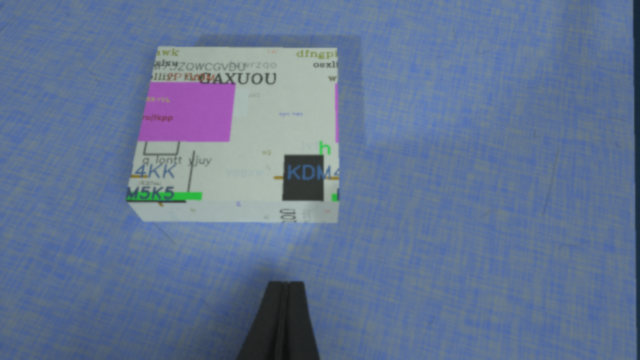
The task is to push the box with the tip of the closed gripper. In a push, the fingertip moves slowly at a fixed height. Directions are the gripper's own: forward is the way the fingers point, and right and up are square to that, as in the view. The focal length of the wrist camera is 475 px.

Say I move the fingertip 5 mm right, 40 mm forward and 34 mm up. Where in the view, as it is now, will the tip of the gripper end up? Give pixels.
[302, 171]

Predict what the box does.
It slides, and turns counterclockwise by about 15° (seen from above).

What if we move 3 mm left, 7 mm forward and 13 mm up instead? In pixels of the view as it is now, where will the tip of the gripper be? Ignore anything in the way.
[278, 263]
